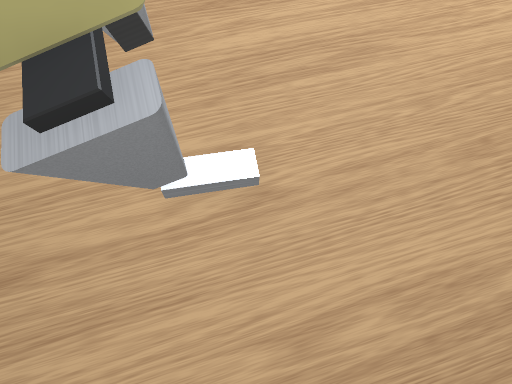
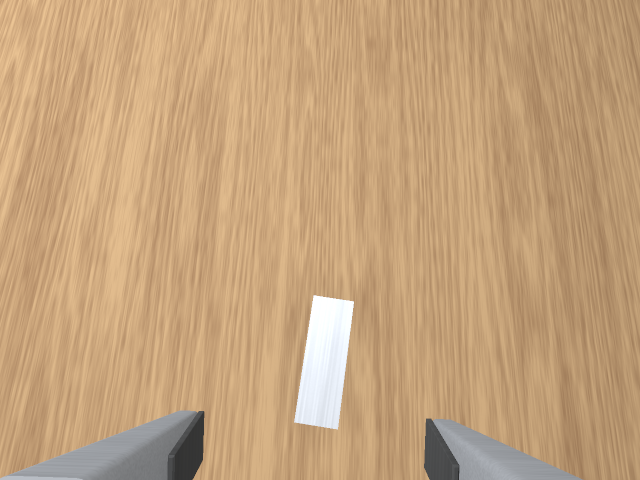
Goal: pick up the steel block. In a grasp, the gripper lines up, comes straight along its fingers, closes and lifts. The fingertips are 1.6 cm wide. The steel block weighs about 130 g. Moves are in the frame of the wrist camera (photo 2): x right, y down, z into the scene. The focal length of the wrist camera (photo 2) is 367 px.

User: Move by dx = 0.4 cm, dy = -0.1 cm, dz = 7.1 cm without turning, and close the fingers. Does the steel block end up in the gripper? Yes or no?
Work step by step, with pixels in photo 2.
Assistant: Open fingertips: [255, 359] and [392, 364]
Their height above the table: 0.9 cm
Way in: clear.
The fingers overlap it by 0.6 cm from their tips.
Width at the pads: 2.2 cm
Once gripped, the pads press on it head-on.
Weight: about 130 g
Center of mass: [325, 358]
The pads can hold that.
Answer: Yes

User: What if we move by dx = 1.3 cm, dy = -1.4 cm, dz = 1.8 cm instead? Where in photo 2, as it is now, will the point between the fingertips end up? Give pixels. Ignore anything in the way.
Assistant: [351, 373]

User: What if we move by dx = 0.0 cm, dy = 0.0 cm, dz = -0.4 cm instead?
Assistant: [314, 444]

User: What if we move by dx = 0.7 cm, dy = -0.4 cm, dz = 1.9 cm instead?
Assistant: [335, 399]

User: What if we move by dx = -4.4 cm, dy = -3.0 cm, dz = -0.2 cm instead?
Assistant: [172, 346]

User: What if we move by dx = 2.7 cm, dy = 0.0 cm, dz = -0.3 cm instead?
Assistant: [401, 445]

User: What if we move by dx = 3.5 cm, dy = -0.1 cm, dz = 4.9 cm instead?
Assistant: [392, 377]
